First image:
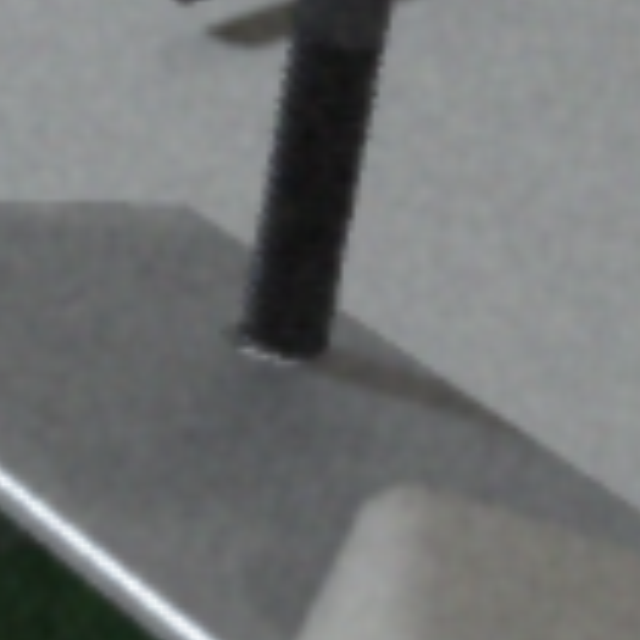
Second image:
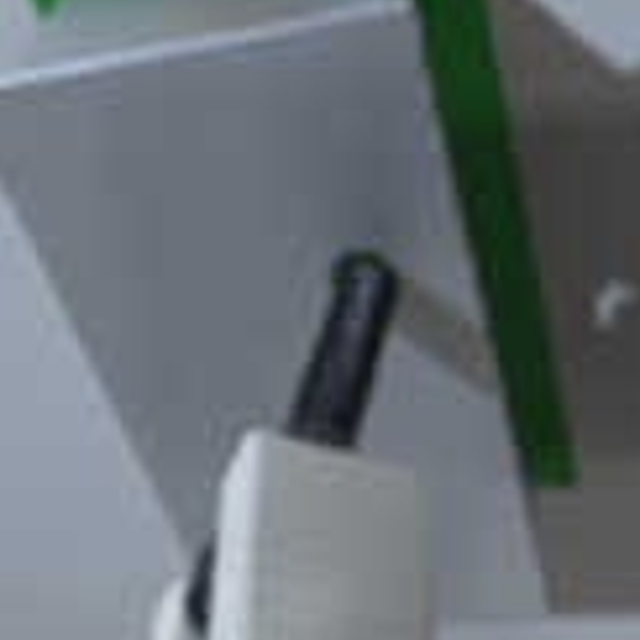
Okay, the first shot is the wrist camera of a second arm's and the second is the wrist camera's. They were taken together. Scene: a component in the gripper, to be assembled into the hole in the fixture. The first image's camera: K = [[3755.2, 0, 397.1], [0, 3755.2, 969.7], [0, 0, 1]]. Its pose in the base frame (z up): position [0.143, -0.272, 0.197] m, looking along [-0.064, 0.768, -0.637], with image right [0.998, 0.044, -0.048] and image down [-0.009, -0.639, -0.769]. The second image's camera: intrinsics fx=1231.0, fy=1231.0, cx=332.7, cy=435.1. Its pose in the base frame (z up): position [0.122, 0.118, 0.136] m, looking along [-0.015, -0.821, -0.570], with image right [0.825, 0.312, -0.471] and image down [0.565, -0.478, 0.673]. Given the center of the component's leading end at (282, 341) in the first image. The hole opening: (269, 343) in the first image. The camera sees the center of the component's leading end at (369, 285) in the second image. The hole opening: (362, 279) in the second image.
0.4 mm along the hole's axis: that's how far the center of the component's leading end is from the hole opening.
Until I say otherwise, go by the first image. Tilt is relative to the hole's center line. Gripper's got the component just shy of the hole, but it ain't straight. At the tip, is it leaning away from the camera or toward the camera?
Away

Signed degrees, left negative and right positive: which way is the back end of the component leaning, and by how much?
-2°

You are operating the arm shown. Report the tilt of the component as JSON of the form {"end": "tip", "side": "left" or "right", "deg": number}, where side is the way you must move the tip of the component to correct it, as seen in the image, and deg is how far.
{"end": "tip", "side": "left", "deg": 2}

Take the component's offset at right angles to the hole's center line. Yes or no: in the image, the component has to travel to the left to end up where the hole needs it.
Yes
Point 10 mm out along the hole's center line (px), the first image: (295, 230)
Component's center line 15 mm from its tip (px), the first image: (313, 173)
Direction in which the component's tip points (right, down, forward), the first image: [-0.18, 0.83, 0.52]
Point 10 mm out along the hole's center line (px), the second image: (350, 330)
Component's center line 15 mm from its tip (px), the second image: (342, 368)
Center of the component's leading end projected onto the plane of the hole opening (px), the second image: (370, 282)
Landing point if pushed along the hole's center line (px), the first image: (281, 346)

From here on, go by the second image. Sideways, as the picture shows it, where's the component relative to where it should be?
Too far right
